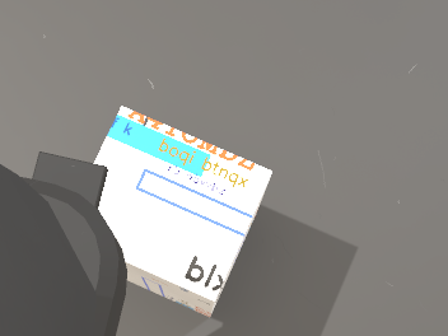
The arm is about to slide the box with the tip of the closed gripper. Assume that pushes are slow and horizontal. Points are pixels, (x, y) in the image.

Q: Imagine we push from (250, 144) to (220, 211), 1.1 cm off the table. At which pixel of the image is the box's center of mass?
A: (170, 222)

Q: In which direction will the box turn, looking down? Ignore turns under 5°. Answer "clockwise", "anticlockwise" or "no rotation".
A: clockwise
